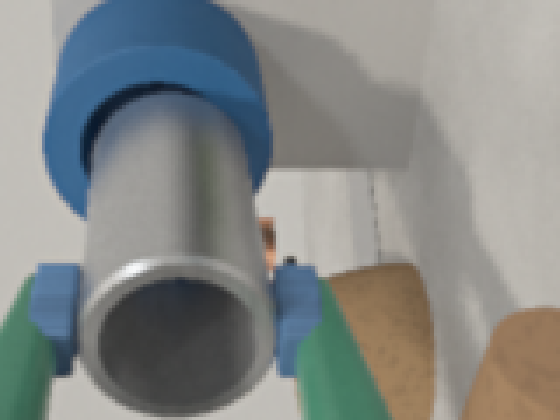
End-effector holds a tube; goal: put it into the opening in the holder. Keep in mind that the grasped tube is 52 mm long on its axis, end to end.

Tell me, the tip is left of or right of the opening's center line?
right

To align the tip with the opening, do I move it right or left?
left

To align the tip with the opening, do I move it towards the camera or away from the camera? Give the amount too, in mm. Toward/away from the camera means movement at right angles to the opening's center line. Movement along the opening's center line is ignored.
away, 1 mm

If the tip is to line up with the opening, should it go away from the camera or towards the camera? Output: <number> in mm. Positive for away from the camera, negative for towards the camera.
1

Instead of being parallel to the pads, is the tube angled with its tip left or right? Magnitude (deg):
left, 2 deg

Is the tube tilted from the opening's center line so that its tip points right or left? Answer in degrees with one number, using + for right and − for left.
-1

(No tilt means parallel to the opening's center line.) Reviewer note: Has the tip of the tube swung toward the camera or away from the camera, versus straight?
The tip has swung 3° away from the camera.

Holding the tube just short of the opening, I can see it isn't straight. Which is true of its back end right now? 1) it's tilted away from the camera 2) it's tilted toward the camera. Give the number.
2

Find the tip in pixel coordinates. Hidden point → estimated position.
[169, 162]

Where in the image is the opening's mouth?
[158, 151]

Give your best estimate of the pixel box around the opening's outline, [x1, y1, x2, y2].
[80, 81, 236, 215]

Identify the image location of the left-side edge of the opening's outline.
[79, 150]

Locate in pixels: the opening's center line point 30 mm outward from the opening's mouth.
[157, 247]

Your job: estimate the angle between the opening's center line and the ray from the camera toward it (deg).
31 deg

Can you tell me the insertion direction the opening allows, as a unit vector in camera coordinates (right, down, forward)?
[-0.04, -0.50, 0.86]

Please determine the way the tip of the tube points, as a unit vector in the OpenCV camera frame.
[-0.06, -0.45, 0.89]

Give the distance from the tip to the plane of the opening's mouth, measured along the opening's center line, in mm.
5 mm

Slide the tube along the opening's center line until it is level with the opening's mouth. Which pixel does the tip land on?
[169, 148]
